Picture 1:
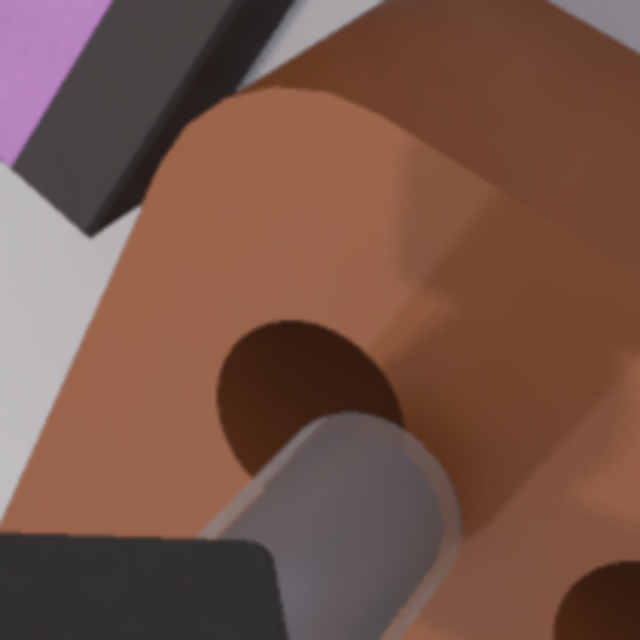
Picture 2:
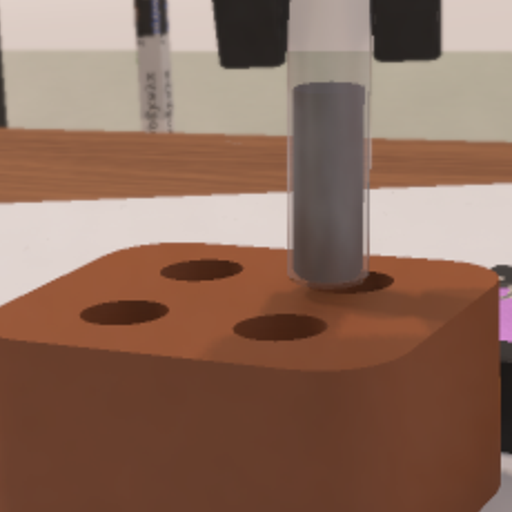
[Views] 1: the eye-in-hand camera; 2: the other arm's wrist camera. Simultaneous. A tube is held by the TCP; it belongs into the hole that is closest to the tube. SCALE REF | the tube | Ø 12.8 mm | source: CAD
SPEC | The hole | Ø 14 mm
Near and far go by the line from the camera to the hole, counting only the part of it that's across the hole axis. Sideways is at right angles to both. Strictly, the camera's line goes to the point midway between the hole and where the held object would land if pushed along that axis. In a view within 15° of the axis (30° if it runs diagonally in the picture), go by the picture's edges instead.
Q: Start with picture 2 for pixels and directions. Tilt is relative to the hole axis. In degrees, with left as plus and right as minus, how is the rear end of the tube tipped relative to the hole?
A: -2°
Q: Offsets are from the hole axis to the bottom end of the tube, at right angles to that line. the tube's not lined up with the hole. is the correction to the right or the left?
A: to the right
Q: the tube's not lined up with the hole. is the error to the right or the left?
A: to the left
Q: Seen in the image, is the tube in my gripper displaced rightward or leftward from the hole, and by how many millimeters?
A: Leftward, 3.5 mm
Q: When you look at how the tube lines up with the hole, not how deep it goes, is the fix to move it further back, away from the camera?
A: Yes
